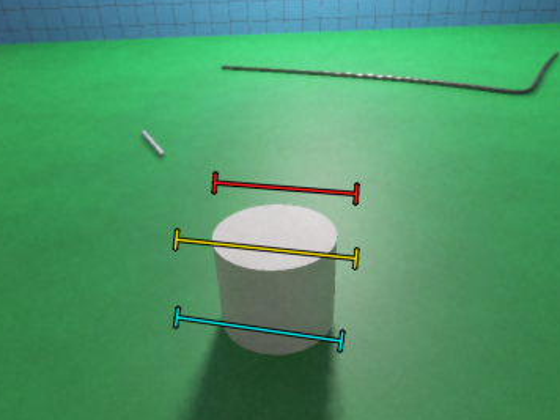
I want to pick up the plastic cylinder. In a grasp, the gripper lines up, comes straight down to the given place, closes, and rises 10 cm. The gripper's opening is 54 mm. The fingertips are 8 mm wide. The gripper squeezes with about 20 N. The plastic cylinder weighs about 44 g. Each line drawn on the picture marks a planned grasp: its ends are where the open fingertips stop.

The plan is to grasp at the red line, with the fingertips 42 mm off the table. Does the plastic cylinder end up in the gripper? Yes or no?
No
